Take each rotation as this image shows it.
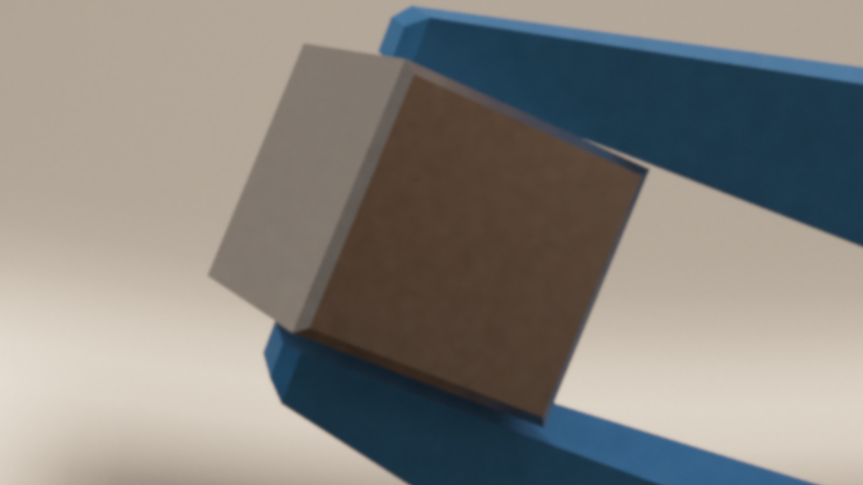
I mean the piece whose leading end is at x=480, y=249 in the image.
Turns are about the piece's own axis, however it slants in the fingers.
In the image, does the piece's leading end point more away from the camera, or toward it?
toward

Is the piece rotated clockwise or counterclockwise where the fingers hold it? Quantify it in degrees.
clockwise, 4°
